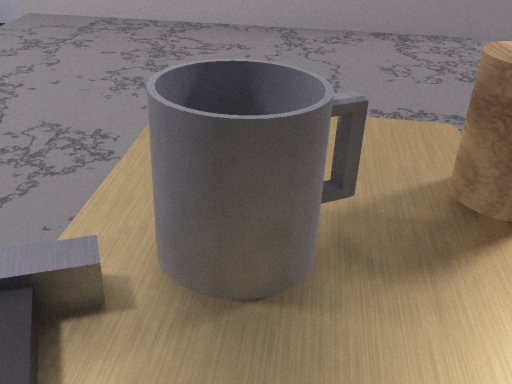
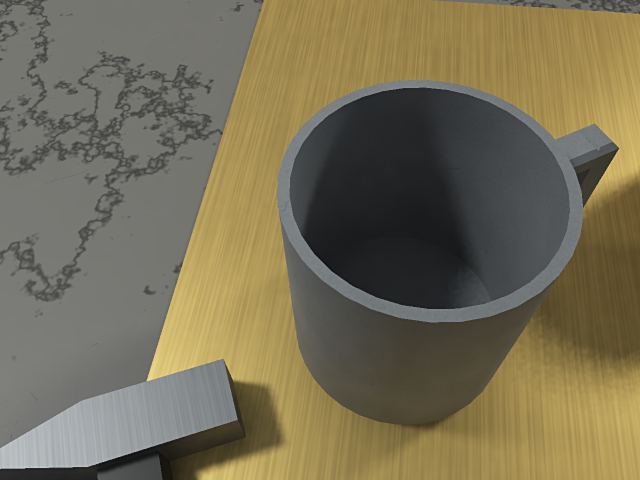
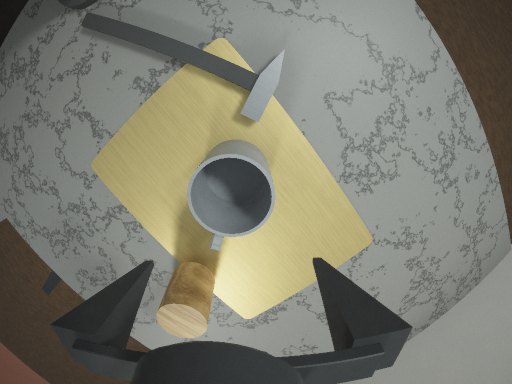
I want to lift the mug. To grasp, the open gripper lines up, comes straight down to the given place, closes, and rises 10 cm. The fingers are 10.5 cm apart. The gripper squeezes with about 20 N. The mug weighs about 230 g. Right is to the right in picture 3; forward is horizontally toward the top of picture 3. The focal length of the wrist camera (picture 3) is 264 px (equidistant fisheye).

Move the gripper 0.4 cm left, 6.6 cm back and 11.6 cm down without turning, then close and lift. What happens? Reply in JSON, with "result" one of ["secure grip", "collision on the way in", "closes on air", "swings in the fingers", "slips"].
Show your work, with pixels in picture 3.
Open fingertips: [192, 252] and [282, 250]
Their height above the table: 6.5 cm
Way in: clear.
Between the pads: nothing. They close 0.7 cm to the side of it.
Answer: {"result": "closes on air"}

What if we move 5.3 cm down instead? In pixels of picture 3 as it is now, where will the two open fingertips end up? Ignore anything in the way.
[173, 226] and [299, 223]

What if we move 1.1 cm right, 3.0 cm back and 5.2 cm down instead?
[190, 257] and [309, 254]

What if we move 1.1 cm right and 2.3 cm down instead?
[176, 245] and [320, 241]

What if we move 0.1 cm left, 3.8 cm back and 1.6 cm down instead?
[168, 290] and [301, 288]

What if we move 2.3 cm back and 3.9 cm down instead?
[173, 258] and [299, 256]

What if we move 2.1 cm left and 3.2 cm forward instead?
[115, 218] and [282, 215]

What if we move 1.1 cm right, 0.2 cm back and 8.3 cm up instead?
[125, 370] and [371, 366]

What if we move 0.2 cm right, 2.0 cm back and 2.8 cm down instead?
[170, 262] and [304, 260]
